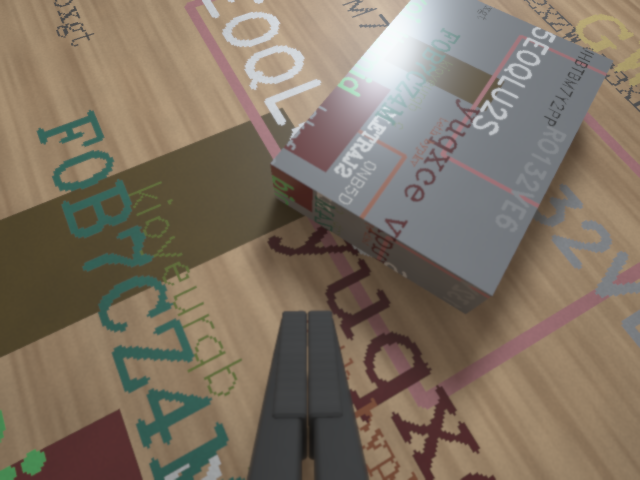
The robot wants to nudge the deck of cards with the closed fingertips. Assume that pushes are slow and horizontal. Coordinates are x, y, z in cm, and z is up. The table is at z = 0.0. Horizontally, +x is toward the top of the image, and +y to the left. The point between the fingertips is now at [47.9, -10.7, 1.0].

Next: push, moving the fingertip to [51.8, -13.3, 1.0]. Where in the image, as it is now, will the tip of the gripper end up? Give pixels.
[399, 197]

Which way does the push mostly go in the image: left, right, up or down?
up

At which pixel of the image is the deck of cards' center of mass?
[445, 128]

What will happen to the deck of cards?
It slides along with almost no turn.
